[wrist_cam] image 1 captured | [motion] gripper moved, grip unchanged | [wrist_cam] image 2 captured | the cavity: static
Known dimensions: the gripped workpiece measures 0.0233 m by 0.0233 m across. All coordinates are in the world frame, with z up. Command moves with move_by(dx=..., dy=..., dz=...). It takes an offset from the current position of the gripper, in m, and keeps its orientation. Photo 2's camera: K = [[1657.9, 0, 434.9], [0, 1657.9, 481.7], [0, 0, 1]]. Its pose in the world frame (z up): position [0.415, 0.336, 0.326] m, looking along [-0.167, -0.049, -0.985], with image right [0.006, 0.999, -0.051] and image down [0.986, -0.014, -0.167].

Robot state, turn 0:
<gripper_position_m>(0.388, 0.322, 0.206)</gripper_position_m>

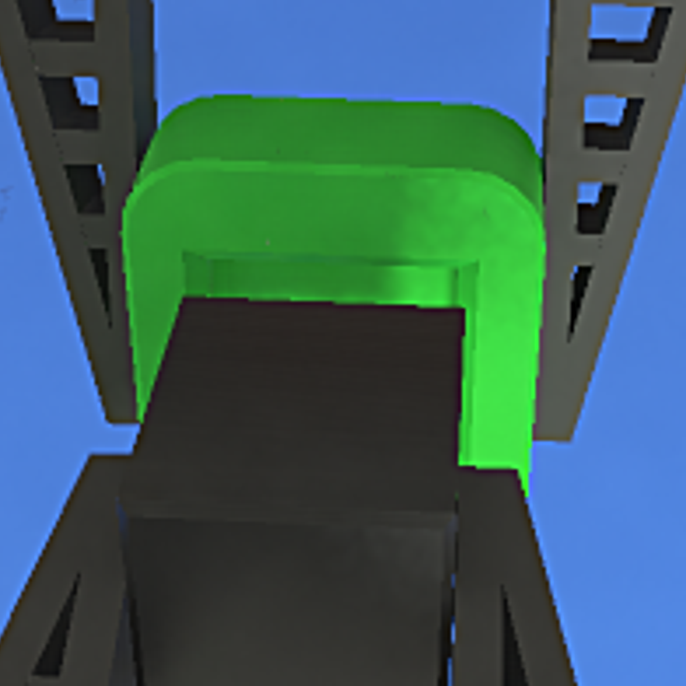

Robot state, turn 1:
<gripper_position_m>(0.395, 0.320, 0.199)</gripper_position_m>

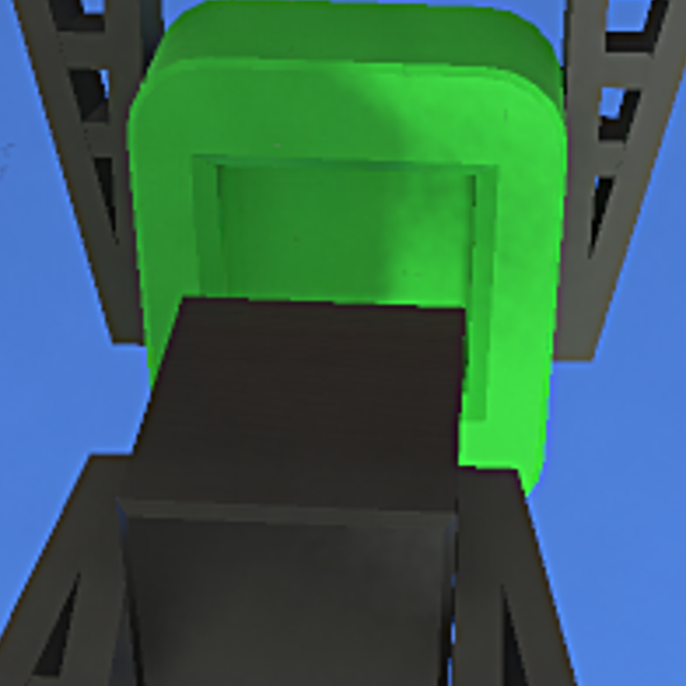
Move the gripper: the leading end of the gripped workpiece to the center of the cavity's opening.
move_by(dx=-0.015, dy=0.000, dz=-0.015)

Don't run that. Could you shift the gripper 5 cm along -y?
move_by(dx=0.000, dy=-0.050, dz=0.000)
